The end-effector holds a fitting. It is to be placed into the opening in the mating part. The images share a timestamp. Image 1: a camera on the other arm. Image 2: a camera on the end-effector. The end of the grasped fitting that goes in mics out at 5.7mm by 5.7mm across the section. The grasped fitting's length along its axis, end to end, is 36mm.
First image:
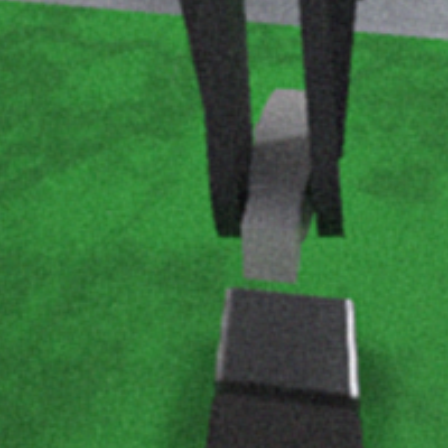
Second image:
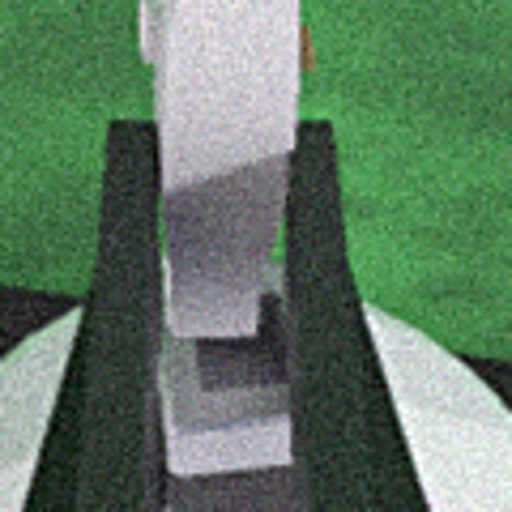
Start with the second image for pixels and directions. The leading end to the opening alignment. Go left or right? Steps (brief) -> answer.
Leading end at [209, 301], opening at [240, 341]
Gap along the axis ≈ 8.4 mm
Pushed straight in, it lands at [209, 349]
Its miss has a component of 30.9 px left
Scale that way ≈ 14.26 px/mm
Offset = 30.9 / 14.26 = 2.2 mm
Final answer: right

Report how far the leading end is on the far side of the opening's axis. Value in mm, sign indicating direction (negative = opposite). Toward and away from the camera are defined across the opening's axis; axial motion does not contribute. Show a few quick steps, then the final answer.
The second image: leading end at [209, 301], opening at [240, 341]
The first image: leading end at [269, 255], opening at [288, 338]
Let g be the gap along the axis, d the offset away from the second image's camera, and s the offset to the right in the second image
s ≈ -2.2 mm
In the second image it looks 2.4 mm out along the axis: 0.36 g + 0.93 d + 0.02 s = 2.4
In the first image it looks 6.8 mm out along the axis: 0.78 g - 0.62 d + 0.09 s = 6.8
Solving: g = 8.5 mm, d = -0.6 mm
Final answer: -0.6

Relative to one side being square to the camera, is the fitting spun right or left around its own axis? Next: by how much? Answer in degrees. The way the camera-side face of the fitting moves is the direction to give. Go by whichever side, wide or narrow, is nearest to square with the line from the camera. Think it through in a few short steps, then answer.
Across its leading end, its midline runs from [167, 302] to [251, 299]
Square to the camera, that would run from [167, 297] to [251, 304]
So it's rolled about 8° right
Final answer: 8° right

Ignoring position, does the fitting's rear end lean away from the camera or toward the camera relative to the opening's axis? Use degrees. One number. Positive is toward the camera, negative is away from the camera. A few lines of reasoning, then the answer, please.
If it were straight, the fitting would be seen about 22° from end-on
It's seen about 36° from end-on
Its rear end leans 36 - 22 = 14° away from the camera, so its leading end points toward the camera
Final answer: -14

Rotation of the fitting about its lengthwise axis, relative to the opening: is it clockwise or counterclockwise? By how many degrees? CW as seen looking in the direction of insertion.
3° clockwise

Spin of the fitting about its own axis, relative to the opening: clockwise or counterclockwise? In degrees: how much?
3° clockwise
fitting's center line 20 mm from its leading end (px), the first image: [287, 160]
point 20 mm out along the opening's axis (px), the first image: [293, 178]
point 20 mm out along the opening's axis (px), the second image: [244, 218]
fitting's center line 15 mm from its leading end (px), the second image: [218, 153]
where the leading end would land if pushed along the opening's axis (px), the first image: [263, 332]

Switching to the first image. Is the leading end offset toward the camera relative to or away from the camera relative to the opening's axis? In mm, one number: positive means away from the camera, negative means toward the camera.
-0.3
